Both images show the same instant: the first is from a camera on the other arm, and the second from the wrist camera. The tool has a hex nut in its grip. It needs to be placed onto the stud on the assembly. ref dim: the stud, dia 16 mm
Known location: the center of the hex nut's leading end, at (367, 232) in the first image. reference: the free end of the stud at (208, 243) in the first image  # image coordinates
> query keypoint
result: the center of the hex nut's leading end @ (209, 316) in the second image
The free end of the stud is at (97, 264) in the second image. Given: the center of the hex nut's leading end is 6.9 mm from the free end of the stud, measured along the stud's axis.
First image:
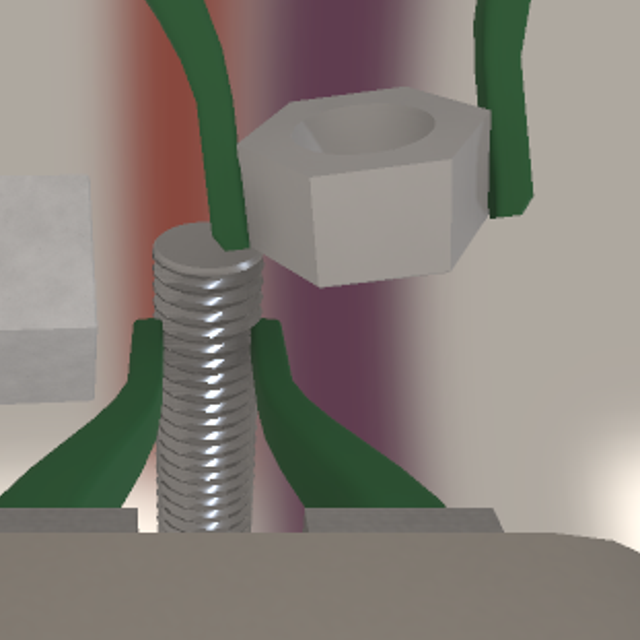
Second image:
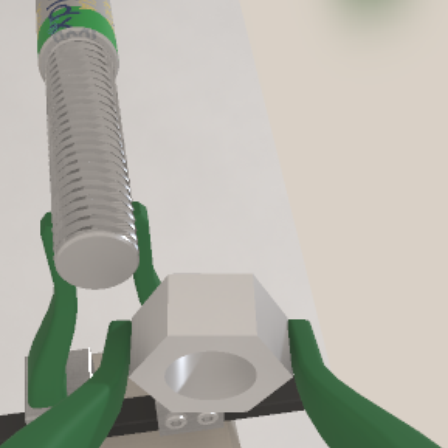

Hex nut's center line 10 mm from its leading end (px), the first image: (363, 156)
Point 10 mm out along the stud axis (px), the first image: (209, 175)
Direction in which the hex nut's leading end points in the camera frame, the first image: [0.14, 0.85, 0.51]
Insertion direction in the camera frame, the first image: [0.00, 0.85, 0.52]
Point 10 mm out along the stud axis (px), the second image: (101, 307)
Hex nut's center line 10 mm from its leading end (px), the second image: (210, 360)
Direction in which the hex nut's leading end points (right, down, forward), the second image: [0.01, -0.82, 0.57]
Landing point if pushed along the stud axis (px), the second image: (203, 288)
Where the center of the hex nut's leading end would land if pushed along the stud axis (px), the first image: (361, 281)

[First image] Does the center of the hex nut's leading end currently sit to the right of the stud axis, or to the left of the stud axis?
Right

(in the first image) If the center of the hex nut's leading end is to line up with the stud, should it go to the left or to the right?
Left

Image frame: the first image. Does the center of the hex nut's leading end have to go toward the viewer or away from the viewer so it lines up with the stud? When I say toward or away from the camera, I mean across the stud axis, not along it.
Away

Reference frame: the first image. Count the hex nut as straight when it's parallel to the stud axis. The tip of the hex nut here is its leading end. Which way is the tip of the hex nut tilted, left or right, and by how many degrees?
Right, 8 degrees

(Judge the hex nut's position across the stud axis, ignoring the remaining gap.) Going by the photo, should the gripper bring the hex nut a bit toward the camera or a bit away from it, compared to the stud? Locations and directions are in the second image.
A bit toward the camera, 11.6 mm.

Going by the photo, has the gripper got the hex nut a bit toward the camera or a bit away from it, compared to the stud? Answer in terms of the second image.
A bit away from the camera, 11.6 mm.

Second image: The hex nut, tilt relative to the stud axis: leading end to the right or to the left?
Right

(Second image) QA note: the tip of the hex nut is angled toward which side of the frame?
Right
